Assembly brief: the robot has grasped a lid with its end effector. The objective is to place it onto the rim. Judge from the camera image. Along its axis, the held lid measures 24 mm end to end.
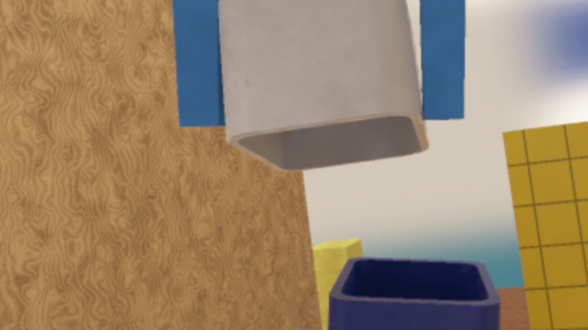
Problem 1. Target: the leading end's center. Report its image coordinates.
[339, 146]
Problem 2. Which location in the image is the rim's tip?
[415, 277]
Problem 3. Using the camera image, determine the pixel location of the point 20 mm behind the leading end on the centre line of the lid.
[328, 43]
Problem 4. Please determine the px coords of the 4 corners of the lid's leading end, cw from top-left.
[216, 138], [418, 109], [430, 152], [281, 173]
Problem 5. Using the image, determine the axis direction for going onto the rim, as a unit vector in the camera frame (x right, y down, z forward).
[-0.03, 1.00, -0.07]
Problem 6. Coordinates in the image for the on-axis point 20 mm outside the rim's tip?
[419, 169]
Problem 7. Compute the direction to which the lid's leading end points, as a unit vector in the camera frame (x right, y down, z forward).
[0.13, 0.96, -0.27]
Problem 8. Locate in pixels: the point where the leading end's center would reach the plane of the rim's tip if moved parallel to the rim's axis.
[334, 278]
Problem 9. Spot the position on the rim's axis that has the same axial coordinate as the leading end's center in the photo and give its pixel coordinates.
[419, 149]
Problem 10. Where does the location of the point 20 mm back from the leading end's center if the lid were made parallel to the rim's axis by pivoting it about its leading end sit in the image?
[344, 38]
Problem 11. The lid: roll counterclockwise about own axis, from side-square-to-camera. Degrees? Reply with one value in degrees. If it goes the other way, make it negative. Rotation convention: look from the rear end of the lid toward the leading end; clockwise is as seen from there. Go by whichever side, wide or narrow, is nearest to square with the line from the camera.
-8
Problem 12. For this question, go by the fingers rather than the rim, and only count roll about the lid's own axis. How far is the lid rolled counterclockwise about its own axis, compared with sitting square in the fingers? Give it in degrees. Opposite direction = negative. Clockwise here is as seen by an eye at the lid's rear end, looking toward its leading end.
-3
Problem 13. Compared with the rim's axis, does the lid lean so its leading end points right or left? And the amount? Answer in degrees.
Right, 9 deg
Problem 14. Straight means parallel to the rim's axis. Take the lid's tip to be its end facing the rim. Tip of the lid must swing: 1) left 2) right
1
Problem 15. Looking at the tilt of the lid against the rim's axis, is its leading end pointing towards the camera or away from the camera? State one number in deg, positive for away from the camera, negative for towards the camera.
-12
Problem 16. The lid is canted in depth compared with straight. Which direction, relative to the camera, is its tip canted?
Toward the camera
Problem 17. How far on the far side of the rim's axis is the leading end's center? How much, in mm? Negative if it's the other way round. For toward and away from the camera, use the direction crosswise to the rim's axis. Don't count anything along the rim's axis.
-2
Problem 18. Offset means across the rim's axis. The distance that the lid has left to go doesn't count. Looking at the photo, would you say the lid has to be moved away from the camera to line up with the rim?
Yes
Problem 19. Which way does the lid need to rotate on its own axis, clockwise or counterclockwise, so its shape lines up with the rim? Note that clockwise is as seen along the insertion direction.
Counterclockwise
